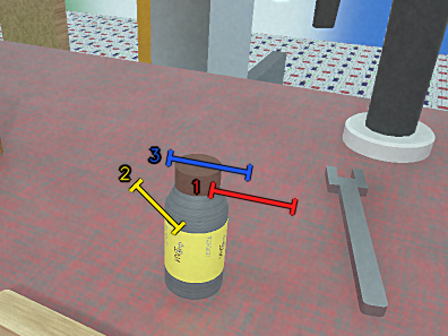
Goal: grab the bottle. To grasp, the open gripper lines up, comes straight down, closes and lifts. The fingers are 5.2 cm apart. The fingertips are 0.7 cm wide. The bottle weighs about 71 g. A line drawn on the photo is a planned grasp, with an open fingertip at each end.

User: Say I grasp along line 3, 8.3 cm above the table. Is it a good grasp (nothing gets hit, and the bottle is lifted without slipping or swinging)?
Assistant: No
